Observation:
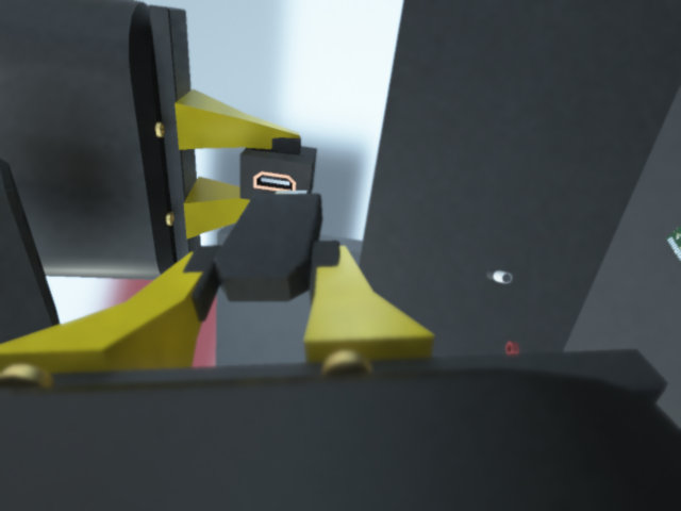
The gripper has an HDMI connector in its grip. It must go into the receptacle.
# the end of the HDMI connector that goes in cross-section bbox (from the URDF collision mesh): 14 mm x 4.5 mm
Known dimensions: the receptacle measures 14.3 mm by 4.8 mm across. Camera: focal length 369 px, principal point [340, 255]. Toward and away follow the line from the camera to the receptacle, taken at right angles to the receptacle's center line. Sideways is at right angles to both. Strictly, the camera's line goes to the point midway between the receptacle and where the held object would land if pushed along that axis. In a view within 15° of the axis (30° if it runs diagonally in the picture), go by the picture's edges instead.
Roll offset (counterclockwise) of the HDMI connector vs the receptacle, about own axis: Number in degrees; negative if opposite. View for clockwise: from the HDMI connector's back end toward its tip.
10
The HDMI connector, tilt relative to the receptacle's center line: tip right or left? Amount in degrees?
0°
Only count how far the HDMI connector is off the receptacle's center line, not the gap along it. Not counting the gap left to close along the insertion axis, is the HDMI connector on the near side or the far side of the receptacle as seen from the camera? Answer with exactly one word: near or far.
near
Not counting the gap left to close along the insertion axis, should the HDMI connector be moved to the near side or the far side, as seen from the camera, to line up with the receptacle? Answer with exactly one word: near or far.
far
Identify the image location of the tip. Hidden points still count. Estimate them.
[292, 196]
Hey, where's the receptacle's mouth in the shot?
[274, 182]
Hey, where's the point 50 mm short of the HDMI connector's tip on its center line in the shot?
[258, 287]
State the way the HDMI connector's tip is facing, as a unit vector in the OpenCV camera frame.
[0.04, -0.52, 0.86]
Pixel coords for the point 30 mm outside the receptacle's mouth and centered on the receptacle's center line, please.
[257, 214]
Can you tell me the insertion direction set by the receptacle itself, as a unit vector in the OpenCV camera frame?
[0.03, -0.52, 0.85]
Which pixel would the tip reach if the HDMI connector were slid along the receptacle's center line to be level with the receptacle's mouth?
[302, 170]
